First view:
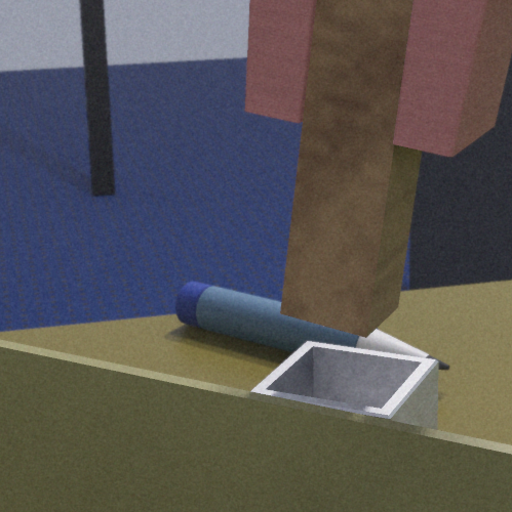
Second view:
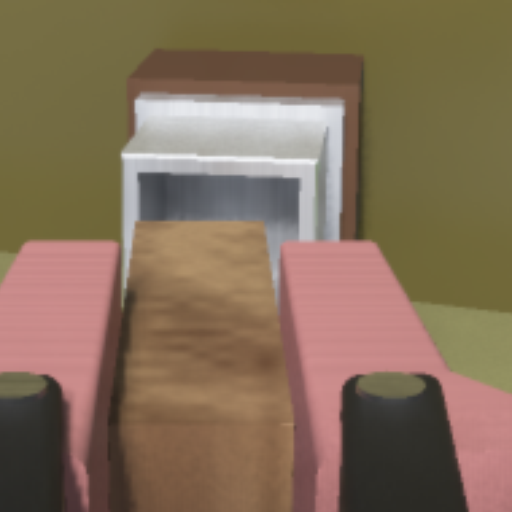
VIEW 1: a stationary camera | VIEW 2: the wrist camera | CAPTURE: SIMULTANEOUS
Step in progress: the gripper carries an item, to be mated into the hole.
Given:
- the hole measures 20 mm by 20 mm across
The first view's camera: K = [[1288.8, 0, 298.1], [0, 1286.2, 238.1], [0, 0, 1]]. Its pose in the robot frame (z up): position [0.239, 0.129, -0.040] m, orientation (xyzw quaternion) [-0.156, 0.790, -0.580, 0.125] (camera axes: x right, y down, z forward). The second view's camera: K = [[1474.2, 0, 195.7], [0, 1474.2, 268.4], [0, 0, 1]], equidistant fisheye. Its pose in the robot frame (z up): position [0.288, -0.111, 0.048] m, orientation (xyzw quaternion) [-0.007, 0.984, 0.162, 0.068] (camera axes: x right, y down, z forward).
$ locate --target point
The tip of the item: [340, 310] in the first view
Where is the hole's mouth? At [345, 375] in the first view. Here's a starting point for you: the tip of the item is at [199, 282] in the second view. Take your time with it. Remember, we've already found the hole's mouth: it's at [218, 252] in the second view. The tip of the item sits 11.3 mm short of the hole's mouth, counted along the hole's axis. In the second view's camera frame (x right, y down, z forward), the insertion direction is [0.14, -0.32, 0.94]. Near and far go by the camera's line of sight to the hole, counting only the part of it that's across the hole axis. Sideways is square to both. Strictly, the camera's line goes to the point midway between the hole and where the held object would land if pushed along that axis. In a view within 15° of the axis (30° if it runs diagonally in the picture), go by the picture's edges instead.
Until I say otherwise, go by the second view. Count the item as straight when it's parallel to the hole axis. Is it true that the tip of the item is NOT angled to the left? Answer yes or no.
no
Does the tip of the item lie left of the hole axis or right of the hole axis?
Left
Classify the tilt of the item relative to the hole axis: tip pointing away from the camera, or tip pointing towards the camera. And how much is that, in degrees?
3° away
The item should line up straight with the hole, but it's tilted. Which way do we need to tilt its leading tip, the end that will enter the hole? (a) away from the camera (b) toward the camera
b
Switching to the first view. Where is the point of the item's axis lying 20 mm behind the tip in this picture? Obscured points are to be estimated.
[355, 194]
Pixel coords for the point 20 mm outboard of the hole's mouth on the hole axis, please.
[344, 260]
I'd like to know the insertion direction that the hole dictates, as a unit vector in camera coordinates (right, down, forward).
[0.02, 0.96, 0.30]
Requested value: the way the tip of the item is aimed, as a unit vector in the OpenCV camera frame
[-0.11, 0.93, 0.34]
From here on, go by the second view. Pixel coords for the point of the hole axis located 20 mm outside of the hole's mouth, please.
[196, 307]
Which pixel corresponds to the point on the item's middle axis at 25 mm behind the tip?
[200, 362]
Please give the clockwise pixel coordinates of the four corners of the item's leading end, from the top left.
[135, 221], [263, 221], [262, 341], [136, 341]
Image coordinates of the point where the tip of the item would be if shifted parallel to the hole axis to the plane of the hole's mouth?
[211, 252]
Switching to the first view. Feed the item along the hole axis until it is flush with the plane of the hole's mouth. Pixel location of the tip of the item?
[340, 374]
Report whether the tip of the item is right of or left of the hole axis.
Left
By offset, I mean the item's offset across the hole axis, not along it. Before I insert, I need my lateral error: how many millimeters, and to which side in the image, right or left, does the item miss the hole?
0.8 mm, left
